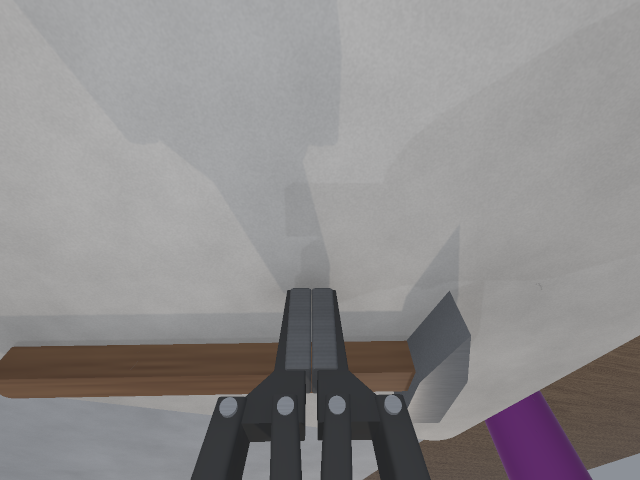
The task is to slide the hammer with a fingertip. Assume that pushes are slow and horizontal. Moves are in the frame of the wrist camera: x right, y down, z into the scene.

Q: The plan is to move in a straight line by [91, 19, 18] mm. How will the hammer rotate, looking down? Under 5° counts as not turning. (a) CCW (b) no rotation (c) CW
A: c

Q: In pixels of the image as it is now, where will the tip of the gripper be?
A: [510, 336]

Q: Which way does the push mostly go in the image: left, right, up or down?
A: right

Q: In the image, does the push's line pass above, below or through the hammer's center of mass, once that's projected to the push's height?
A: Above it
